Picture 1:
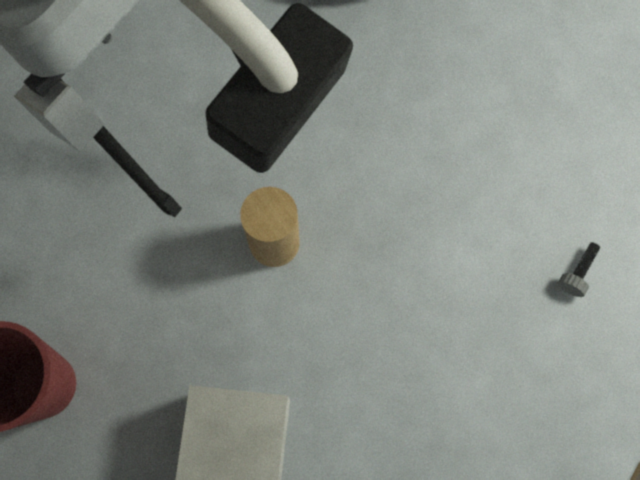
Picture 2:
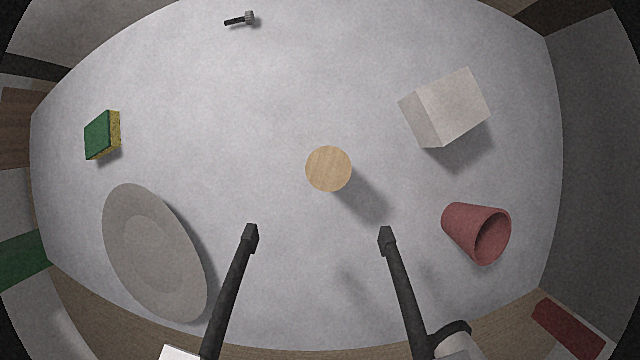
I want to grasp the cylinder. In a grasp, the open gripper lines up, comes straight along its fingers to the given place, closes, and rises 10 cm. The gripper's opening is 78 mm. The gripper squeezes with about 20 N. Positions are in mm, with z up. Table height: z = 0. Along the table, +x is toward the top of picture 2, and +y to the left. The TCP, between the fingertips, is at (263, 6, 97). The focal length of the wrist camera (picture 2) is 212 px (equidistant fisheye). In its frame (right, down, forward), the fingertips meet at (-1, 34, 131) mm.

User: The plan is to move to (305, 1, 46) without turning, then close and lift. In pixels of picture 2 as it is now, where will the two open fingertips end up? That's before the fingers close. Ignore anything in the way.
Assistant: (279, 163) and (371, 165)

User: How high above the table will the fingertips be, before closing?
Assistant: 46 mm

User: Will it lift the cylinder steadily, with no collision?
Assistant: Yes

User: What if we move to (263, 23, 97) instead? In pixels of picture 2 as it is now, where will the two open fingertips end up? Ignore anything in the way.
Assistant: (235, 230) and (353, 234)

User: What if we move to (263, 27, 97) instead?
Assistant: (229, 229) and (346, 234)
